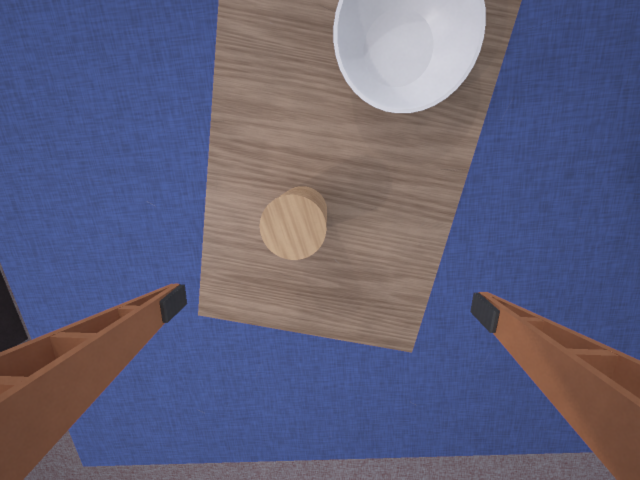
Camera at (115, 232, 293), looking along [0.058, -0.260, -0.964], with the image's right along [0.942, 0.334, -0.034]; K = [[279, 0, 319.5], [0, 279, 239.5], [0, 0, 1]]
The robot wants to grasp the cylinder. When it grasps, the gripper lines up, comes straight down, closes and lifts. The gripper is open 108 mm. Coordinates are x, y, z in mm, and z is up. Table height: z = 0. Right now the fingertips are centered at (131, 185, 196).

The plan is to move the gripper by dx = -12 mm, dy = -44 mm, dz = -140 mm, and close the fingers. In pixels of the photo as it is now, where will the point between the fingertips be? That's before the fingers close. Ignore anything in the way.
(299, 262)

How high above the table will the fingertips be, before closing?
57 mm

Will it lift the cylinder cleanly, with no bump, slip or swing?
No

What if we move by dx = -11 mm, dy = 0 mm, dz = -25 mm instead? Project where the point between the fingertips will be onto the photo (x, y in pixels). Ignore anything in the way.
(304, 264)

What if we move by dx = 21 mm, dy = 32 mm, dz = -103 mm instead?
(371, 201)
